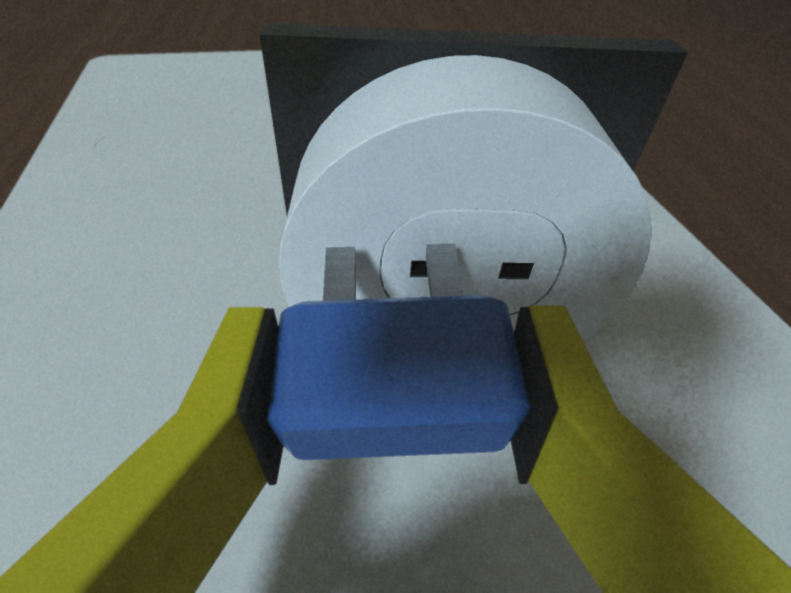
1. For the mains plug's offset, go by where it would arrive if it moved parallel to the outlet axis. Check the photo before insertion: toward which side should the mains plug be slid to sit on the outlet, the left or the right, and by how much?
The right, 18.0 mm
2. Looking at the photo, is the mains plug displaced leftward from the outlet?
Yes
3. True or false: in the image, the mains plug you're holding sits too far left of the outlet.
True
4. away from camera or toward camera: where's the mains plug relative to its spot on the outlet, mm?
toward camera, 12.5 mm
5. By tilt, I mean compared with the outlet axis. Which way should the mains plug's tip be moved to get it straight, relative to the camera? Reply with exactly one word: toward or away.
away
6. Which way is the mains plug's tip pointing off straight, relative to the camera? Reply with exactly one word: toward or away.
toward
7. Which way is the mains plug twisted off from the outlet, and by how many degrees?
Counterclockwise, 3°
